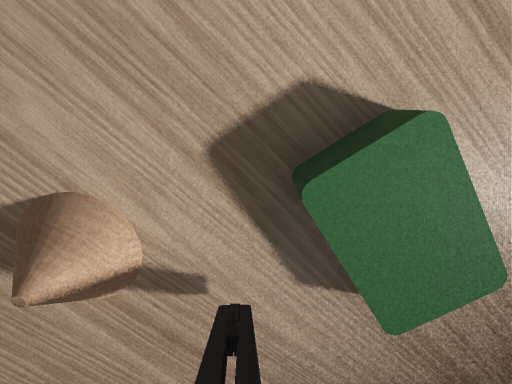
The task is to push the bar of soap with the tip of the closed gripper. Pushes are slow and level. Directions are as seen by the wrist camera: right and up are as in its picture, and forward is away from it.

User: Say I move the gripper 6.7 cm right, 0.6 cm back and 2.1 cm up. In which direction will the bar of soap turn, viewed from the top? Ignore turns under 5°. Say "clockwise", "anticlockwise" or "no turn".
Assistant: anticlockwise

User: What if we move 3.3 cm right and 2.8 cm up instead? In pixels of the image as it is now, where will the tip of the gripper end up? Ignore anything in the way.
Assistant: (304, 254)
